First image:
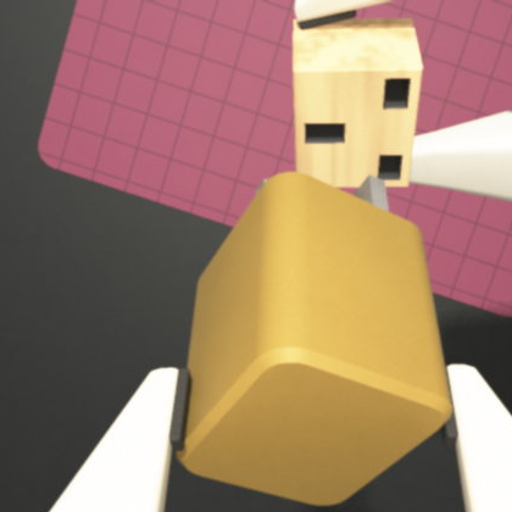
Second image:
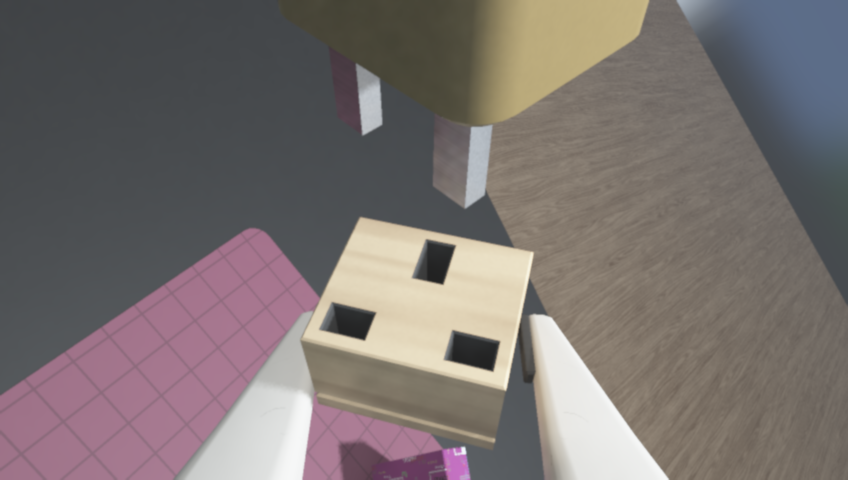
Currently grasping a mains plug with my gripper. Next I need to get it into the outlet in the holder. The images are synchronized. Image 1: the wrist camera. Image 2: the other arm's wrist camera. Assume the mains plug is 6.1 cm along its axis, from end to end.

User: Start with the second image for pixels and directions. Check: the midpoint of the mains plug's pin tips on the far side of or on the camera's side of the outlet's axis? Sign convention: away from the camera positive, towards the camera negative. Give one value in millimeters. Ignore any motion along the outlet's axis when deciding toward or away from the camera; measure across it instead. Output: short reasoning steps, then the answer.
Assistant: The second image: tip at (450, 129), outlet at (423, 292)
The first image: tip at (305, 203), outlet at (355, 133)
Let g be the gap along the axis, d the offset away from the second image's camera, and s the offset to the right in the second image
s ≈ 3.9 mm
In the second image it looks 25.8 mm out along the axis: 0.6 g + 0.8 d - 0.02 s = 25.8
In the first image it looks -12.2 mm across the axis (right is positive): -0.99 d - 0.13 s = -12.2
Solving: g = 27.4 mm, d = 11.8 mm
So: 11.8
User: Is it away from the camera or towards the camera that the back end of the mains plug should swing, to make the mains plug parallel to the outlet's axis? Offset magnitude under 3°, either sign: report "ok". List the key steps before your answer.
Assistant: If it were straight, the mains plug would be seen about 53° from end-on
It's seen about 52° from end-on
Its back end leans 53 - 52 = 1° towards the camera, so its tip points away from the camera
So: ok
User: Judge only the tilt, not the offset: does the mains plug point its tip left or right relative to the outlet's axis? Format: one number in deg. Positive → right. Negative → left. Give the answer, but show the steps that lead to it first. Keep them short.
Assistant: Tip at (450, 129)
20 mm back along its center line: (456, 8)
If it were straight, that would be at (455, 8)
The difference has a component of 0.5 px right
At about 7.49 px/mm, that's 0.5 / 7.49 = 0.1 mm
Its back end leans asin(0.1 / 20) = 0° that way
So: 0
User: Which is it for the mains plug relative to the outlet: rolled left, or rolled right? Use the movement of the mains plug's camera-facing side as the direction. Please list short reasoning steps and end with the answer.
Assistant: Across its tip, its midline runs from (391, 91) to (518, 172)
Matched to the outlet, that would run from (366, 114) to (539, 144)
So it's rolled about 31° left
So: Left
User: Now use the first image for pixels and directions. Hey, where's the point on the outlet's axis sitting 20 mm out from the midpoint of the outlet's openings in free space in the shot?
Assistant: (359, 184)
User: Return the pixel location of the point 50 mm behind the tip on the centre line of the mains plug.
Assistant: (308, 388)
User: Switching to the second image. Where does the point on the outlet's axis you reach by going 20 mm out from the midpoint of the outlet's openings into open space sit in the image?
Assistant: (423, 214)
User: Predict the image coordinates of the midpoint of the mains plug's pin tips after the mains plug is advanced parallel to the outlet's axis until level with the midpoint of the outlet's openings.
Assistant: (445, 243)
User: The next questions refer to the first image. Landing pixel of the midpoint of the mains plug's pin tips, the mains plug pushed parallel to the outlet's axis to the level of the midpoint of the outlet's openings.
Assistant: (305, 130)
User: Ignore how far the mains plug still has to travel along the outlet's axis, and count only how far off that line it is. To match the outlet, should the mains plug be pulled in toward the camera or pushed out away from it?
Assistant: Pushed out
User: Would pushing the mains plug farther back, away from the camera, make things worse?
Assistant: No
